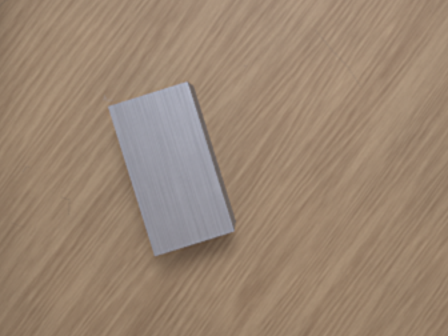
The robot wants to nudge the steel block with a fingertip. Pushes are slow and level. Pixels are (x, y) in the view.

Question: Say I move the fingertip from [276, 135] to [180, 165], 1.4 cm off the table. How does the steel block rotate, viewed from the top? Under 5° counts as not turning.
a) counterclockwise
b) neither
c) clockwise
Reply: b

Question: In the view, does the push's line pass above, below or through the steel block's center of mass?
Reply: Through it

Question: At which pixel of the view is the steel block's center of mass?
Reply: [175, 166]

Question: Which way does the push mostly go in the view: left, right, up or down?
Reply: left
